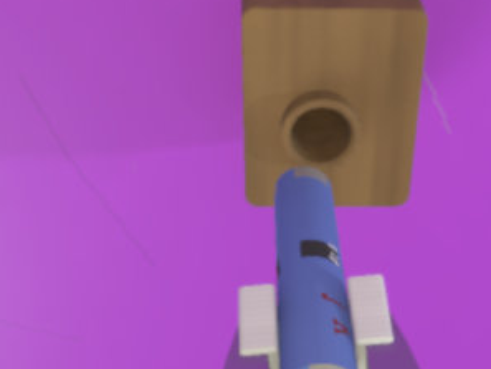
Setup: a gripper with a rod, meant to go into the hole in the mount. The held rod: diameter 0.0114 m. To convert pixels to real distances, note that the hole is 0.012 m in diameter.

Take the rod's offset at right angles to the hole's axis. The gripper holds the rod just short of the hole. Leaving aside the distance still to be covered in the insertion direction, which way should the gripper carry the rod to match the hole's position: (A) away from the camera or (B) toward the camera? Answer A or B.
B

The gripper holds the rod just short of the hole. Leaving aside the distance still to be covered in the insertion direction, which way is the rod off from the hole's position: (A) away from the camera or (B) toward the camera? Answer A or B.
A

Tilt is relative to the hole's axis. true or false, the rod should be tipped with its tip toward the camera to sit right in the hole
true

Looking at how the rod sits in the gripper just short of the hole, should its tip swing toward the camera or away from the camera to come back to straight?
Its tip should swing 5° toward the camera.

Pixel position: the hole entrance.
[321, 137]

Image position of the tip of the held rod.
[302, 189]

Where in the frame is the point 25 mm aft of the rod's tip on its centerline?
[308, 253]

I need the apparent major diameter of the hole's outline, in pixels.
61

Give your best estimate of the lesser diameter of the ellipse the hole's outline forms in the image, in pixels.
54

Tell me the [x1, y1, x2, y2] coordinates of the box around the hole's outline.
[290, 109, 351, 164]

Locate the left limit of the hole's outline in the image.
[290, 140]

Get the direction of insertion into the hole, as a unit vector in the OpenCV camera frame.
[-0.06, -0.65, 0.75]

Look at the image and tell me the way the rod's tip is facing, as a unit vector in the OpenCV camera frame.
[-0.06, -0.59, 0.81]

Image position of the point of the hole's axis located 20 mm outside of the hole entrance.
[327, 191]

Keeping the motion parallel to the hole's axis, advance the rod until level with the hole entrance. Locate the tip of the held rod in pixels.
[301, 174]

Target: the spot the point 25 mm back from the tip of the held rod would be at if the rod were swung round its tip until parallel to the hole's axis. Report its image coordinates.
[308, 264]

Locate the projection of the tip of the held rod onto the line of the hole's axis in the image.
[322, 151]

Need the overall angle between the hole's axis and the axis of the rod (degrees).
5
